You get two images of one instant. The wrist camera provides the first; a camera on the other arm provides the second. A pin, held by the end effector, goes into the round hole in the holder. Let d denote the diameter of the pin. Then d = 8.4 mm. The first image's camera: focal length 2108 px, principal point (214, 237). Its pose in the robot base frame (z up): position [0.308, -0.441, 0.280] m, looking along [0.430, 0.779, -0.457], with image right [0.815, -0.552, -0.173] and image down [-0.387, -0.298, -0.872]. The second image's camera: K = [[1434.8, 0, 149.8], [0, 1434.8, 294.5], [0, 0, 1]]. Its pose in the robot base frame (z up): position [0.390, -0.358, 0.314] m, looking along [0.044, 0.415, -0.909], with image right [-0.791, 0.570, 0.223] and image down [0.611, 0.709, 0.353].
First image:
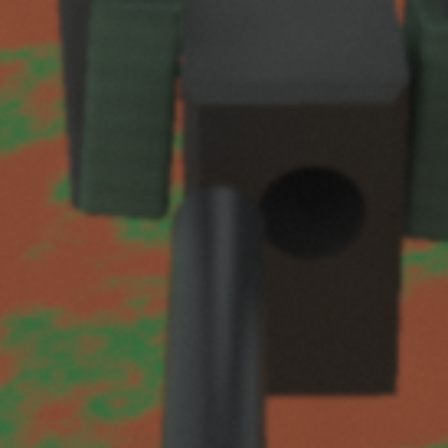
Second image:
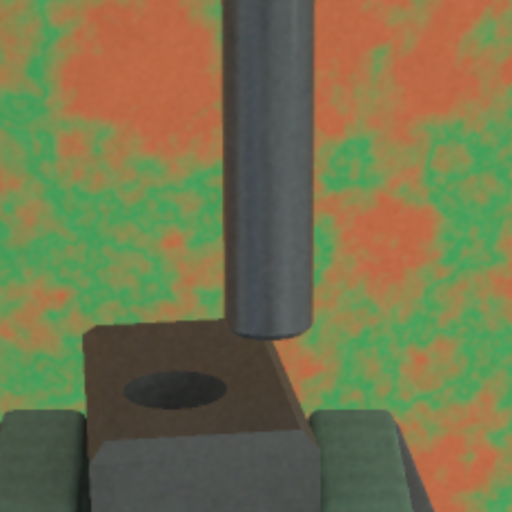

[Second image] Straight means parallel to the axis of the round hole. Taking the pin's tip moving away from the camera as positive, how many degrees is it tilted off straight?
-3°
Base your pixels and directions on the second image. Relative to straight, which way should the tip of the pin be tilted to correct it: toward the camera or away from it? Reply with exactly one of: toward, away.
away
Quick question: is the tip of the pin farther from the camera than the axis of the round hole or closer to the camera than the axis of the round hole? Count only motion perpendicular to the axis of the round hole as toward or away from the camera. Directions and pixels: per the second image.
Closer
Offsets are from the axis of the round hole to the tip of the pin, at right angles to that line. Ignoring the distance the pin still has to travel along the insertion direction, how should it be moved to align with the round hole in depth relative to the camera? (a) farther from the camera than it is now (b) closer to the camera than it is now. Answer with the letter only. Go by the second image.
a
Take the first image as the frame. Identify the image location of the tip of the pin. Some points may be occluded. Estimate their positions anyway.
(217, 221)
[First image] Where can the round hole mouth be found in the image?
(312, 213)
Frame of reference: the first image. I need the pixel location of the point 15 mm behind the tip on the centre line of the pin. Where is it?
(215, 322)
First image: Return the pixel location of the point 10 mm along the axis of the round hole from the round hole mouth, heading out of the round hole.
(316, 271)
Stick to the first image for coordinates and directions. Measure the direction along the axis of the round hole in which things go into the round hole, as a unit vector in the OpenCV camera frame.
[0.00, -0.53, 0.85]
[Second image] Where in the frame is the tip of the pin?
(268, 330)
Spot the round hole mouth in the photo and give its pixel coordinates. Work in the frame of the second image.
(175, 389)
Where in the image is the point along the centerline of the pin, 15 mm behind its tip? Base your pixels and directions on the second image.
(268, 172)
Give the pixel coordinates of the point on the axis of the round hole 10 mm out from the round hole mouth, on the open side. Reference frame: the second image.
(171, 291)
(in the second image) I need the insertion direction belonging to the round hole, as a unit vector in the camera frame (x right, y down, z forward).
[0.04, 0.95, 0.30]
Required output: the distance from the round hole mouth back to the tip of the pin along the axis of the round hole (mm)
6.8
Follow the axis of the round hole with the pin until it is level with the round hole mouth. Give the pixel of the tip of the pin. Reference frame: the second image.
(269, 397)
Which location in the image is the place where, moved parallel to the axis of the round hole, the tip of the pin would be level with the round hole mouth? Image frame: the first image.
(217, 183)
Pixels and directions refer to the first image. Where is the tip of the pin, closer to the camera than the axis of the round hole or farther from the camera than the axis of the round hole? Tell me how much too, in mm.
3.7 mm closer
